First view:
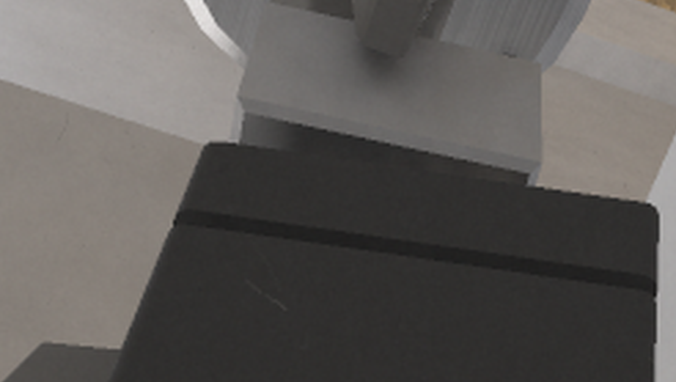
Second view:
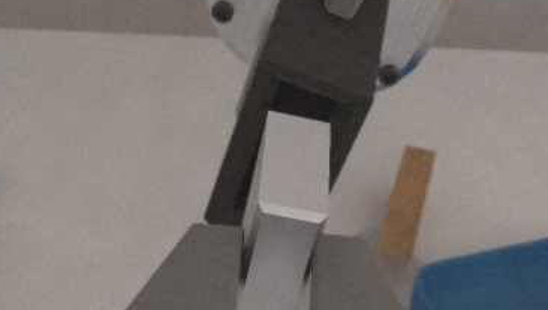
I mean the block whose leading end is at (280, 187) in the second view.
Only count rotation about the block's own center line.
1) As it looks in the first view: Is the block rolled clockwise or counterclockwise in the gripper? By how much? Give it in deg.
8° counterclockwise

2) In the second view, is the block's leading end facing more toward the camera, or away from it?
Away
